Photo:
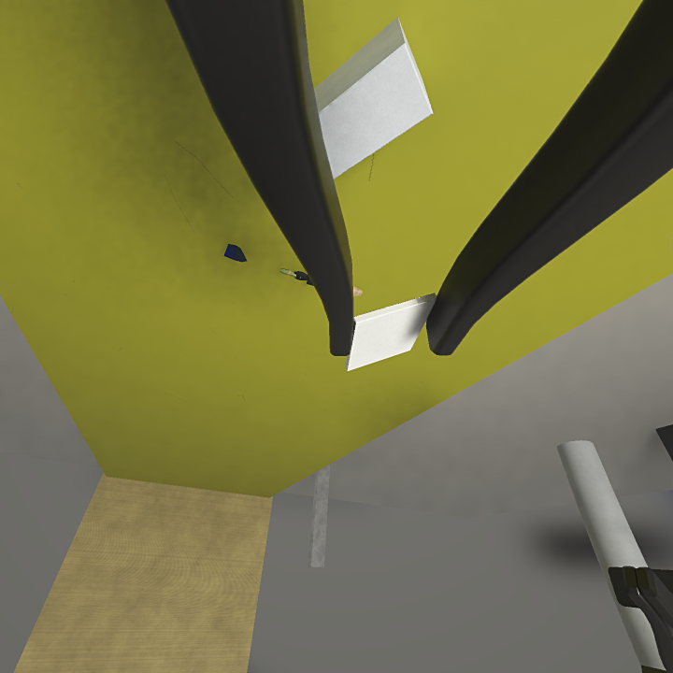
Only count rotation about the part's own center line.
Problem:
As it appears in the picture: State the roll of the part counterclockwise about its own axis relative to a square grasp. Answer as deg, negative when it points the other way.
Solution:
20
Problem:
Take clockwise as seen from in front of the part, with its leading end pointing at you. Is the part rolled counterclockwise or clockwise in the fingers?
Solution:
clockwise
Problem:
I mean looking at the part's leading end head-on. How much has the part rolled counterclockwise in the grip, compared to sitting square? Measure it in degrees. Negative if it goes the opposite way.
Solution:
-20
